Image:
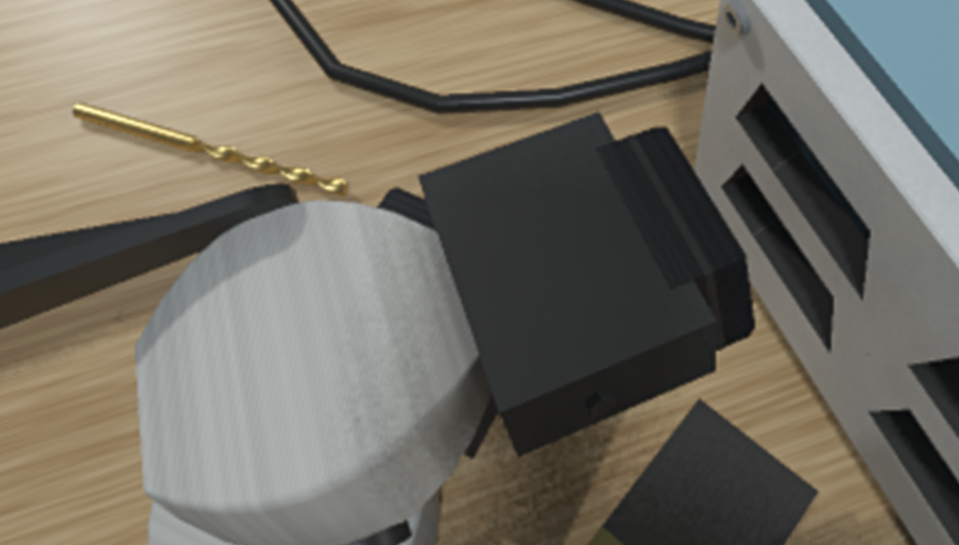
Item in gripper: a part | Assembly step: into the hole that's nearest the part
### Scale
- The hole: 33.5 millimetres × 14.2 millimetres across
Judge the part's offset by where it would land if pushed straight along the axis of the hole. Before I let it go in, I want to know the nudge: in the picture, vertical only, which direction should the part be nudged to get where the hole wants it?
Down

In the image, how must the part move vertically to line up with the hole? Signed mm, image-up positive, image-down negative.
-2 mm

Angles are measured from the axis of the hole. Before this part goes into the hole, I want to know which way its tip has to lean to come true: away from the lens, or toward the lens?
Away from the lens

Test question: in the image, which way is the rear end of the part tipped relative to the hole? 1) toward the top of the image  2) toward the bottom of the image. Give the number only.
1

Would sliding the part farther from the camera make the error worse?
Yes

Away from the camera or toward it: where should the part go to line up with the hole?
Toward it

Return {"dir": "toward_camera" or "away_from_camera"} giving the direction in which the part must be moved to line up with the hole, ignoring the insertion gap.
{"dir": "toward_camera"}
